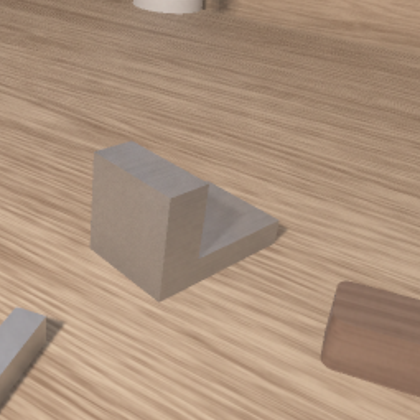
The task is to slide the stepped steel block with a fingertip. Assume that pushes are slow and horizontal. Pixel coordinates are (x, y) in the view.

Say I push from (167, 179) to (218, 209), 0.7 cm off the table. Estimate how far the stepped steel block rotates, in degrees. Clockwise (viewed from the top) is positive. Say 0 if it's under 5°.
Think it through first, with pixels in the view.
In the view, it goes mostly right.
The center of mass is at (169, 222). Projected to the push's height, it's at (167, 242).
The push's line passes above the center of mass.
Pushing right, above the center of mass, turns it clockwise.
Answer: 21
